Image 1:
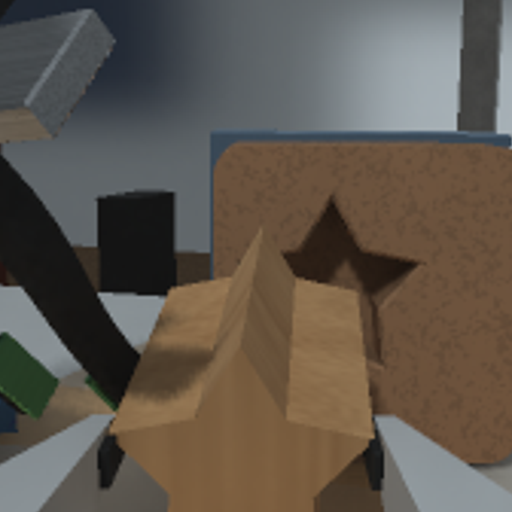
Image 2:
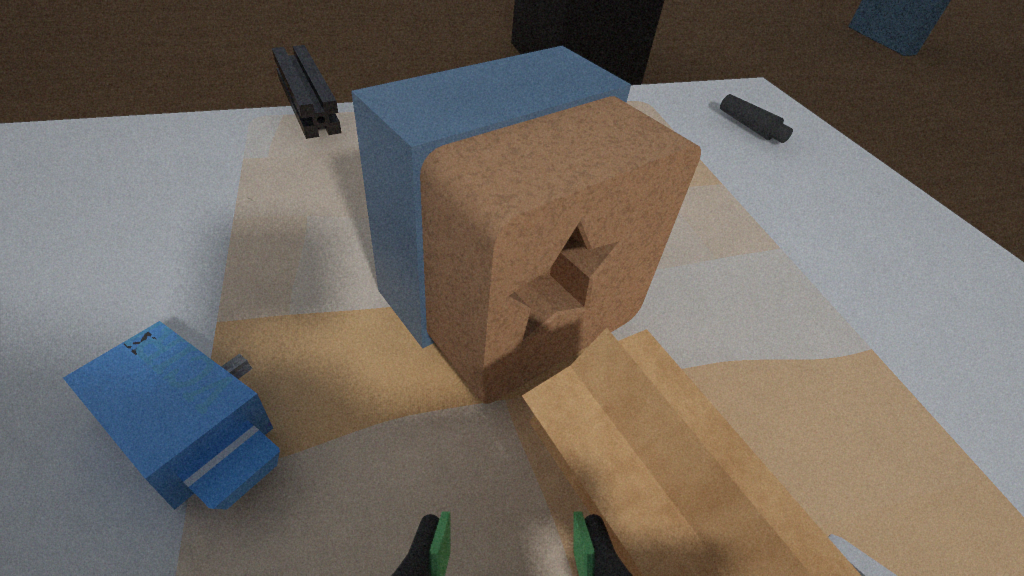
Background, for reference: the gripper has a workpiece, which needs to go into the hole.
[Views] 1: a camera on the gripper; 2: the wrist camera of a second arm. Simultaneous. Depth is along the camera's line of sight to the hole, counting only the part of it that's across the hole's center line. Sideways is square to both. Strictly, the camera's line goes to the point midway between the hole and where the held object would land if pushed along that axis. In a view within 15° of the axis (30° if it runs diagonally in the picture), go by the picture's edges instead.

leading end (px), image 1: (263, 318)
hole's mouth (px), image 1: (330, 293)
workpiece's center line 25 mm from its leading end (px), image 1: (257, 358)
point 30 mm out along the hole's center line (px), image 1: (339, 316)
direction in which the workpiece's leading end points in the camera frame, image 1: [0.03, -0.36, 0.93]
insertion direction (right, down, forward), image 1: [-0.02, -0.23, 0.97]
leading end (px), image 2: (581, 372)
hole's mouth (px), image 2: (565, 285)
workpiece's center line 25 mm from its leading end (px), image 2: (641, 451)
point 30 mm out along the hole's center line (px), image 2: (634, 350)
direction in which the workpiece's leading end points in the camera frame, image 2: [-0.54, -0.72, 0.45]
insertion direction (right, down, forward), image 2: [-0.60, -0.61, 0.52]
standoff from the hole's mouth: 26.8 mm
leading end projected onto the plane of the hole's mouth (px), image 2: (521, 310)
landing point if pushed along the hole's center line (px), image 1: (262, 297)

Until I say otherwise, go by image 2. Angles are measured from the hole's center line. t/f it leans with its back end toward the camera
false

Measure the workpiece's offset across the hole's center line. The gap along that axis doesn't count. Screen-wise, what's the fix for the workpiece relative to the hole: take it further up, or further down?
Take it further up on the screen.

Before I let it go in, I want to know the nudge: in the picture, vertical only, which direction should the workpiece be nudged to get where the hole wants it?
Up

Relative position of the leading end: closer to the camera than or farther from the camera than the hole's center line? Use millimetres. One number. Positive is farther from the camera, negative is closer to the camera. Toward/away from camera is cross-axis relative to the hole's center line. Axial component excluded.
-9.0

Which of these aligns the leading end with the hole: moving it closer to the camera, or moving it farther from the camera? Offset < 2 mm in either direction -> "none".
farther

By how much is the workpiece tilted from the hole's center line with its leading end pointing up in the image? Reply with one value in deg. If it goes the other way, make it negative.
+7

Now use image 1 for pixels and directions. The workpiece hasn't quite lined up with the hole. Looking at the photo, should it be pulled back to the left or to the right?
It should be pulled back to the right.

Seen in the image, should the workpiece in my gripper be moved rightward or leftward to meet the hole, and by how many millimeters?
Rightward, 17.3 mm
